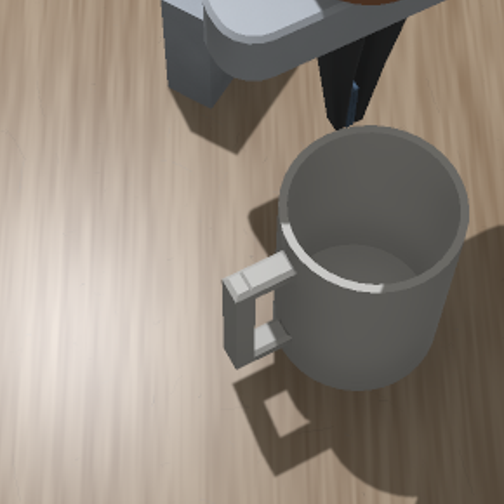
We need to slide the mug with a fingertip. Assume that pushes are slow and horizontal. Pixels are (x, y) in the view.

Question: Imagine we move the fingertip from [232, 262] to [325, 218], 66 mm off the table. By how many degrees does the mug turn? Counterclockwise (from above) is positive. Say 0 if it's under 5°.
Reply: -31
